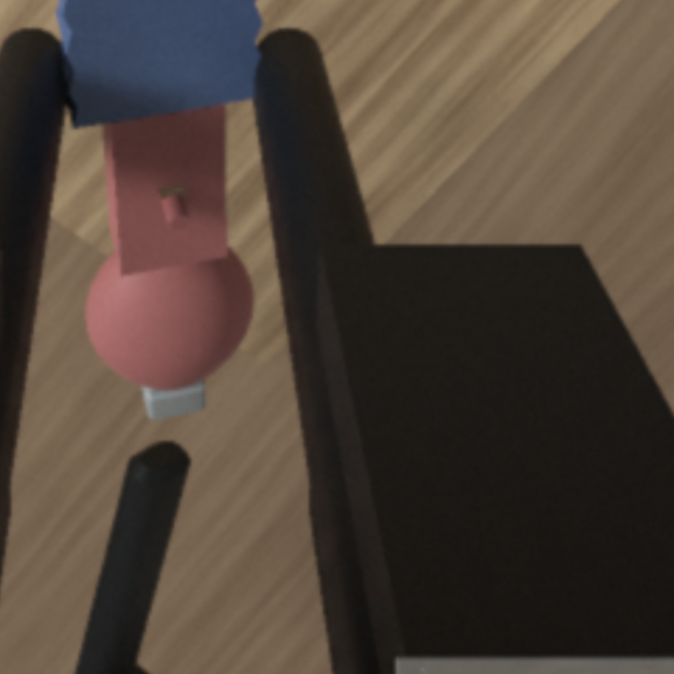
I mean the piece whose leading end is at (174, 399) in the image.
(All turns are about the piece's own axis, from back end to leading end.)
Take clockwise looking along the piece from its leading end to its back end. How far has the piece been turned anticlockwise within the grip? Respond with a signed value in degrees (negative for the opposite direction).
-12.0

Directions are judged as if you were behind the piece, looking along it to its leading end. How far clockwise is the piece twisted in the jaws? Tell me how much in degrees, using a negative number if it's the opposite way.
-12.0

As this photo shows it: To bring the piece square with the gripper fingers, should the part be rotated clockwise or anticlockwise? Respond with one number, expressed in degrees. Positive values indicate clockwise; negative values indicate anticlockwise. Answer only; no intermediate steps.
12.0

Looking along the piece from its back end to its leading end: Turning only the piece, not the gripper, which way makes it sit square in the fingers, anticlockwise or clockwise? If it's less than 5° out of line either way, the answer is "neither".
Clockwise

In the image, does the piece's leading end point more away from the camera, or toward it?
Away
